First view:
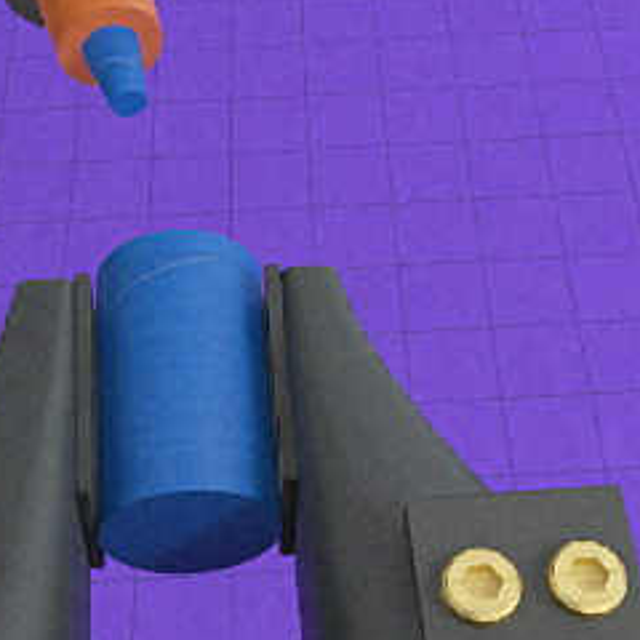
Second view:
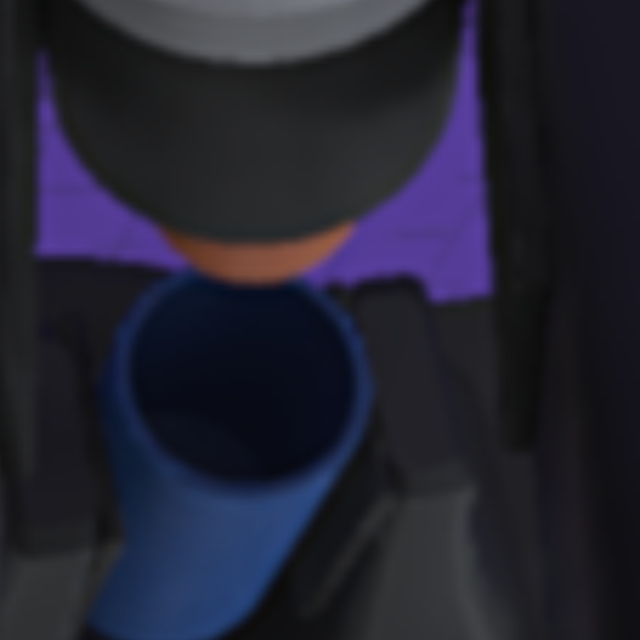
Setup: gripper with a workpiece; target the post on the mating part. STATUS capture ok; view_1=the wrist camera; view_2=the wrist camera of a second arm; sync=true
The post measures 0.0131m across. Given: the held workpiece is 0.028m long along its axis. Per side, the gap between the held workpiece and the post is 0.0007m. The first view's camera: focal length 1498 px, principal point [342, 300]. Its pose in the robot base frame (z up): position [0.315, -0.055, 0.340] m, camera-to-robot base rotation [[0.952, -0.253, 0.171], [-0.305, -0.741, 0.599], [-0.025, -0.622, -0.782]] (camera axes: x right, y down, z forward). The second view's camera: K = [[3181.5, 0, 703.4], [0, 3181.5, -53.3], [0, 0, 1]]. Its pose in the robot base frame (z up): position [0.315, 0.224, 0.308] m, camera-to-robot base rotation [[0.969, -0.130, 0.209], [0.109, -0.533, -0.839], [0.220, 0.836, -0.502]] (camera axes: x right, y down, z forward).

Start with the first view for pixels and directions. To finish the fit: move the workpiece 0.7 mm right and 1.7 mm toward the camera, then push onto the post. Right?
No. Tilt the workpiece's rear end 12° right, pivoting on its leading end. Then make that move, and guide it straight on.
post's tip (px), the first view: [129, 103]
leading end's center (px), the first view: [178, 278]
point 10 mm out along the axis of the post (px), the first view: [151, 171]
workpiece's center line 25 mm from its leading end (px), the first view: [189, 501]
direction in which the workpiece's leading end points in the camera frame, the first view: [-0.10, -0.81, 0.57]
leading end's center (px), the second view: [243, 375]
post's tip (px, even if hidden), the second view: [255, 248]
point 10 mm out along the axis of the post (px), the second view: [256, 317]
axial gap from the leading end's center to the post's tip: 23.0 mm
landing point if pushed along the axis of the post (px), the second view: [241, 222]
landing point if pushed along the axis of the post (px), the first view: [126, 115]
